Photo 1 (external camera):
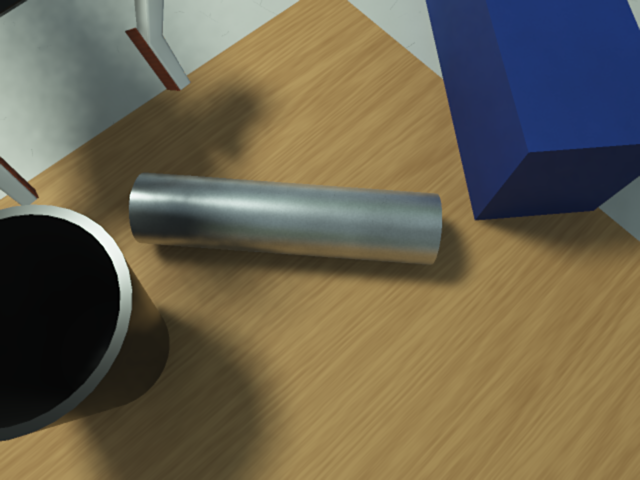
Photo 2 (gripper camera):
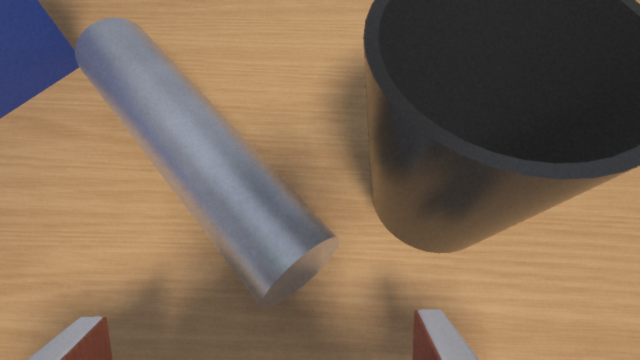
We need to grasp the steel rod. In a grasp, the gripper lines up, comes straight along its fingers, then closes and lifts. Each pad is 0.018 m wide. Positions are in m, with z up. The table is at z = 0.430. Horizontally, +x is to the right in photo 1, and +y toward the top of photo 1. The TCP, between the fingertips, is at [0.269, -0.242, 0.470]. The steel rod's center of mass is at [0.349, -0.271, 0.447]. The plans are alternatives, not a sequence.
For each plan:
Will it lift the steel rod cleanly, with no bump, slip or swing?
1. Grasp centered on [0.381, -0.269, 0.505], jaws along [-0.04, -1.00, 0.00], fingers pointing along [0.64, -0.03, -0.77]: No
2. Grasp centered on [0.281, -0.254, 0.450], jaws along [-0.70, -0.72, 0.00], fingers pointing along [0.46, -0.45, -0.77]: No
